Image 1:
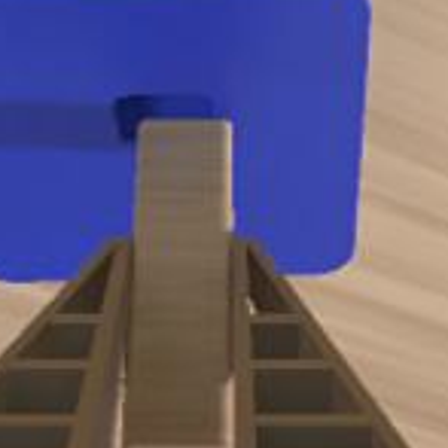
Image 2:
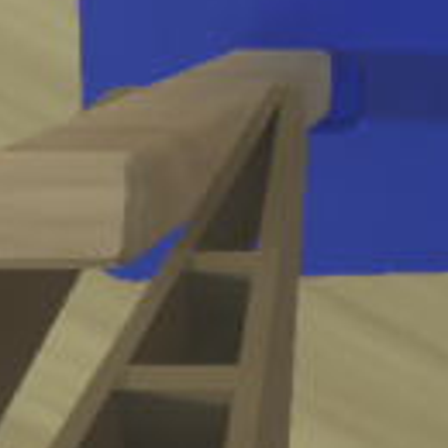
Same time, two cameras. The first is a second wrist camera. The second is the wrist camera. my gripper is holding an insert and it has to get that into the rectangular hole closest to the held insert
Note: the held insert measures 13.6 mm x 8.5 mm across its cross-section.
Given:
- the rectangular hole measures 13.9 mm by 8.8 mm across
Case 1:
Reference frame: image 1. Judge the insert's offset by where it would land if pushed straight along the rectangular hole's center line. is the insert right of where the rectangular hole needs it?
yes
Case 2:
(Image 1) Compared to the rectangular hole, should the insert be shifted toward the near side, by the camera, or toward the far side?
Toward the near side, 2 mm.
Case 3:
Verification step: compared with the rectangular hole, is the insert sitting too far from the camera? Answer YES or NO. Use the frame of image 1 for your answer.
YES
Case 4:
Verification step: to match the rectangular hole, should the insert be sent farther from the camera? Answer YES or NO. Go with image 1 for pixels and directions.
NO
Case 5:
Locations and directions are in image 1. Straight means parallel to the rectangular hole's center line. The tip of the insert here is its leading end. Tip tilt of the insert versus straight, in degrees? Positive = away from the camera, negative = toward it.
-9°
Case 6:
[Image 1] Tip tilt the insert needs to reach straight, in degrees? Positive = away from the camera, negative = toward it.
+9°
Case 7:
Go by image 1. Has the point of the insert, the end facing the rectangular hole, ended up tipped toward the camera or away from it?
Toward the camera
